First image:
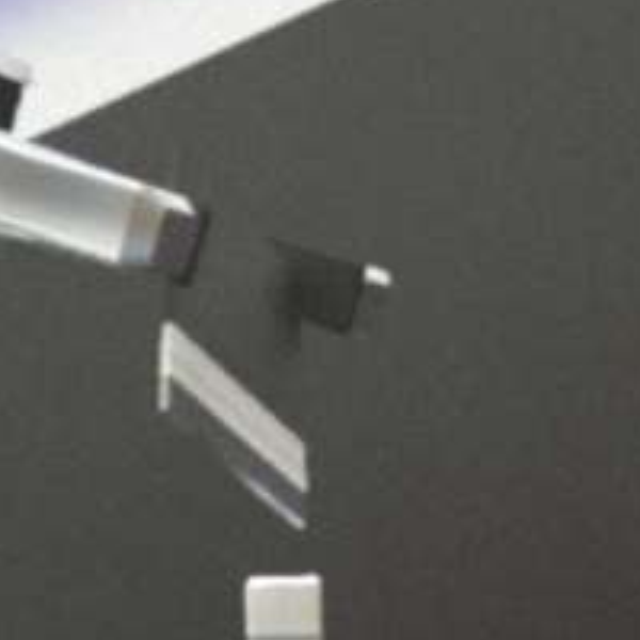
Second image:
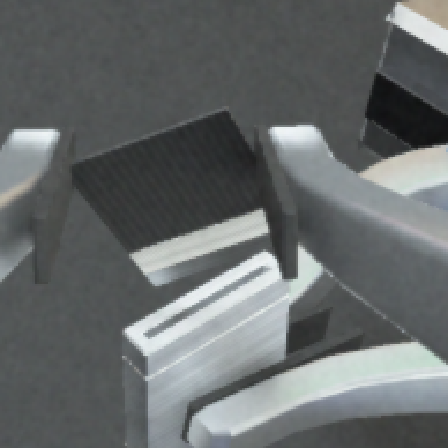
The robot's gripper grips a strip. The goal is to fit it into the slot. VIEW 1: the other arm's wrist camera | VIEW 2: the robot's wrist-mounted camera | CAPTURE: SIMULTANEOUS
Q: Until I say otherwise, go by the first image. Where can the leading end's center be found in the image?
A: (236,471)
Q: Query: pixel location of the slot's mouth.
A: (284,590)
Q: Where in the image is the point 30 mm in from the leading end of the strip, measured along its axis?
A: (238,238)
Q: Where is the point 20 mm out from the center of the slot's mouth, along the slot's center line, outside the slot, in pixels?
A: (280,386)
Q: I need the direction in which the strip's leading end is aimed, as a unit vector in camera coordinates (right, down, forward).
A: [0.03, 0.87, -0.50]
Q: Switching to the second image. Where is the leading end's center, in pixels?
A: (227,259)
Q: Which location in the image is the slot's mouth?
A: (208,299)
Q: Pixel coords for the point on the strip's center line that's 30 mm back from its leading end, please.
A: (152,151)
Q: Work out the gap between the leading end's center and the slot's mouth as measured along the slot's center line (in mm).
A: 11.8 mm
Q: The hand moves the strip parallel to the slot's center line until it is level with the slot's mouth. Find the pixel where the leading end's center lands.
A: (225,315)
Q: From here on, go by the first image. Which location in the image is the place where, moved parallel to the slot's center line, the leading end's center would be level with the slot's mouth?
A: (238,591)
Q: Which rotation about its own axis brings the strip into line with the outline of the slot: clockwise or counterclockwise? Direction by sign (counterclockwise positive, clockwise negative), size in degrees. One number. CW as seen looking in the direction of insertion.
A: 33
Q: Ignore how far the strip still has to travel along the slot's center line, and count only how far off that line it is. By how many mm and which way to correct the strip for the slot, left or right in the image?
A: 4.5 mm right
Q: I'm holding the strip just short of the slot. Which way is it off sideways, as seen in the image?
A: Left.
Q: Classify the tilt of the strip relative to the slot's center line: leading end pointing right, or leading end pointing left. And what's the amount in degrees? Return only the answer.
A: Left, 1°
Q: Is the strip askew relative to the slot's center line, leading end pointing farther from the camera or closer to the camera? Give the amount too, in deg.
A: Closer, 26°
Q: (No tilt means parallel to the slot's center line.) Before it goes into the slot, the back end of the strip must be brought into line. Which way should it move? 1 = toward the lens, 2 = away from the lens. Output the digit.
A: 1
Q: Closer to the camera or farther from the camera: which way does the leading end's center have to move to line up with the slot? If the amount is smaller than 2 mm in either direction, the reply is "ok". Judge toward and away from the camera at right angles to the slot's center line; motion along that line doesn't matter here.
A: ok
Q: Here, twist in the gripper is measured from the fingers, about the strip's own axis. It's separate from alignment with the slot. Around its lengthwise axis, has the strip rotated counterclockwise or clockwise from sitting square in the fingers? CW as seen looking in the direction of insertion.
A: Counterclockwise
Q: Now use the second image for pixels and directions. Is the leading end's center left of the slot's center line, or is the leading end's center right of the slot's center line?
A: Right
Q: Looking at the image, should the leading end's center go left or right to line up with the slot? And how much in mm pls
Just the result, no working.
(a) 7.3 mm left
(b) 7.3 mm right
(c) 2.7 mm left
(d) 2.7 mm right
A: c
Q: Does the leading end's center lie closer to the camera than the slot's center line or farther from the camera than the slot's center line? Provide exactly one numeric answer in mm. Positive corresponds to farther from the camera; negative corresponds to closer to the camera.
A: -3.5
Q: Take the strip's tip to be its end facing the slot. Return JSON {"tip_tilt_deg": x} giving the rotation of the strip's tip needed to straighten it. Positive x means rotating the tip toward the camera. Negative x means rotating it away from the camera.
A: {"tip_tilt_deg": 17}
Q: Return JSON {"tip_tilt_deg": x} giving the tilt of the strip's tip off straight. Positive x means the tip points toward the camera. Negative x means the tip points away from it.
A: {"tip_tilt_deg": -17}
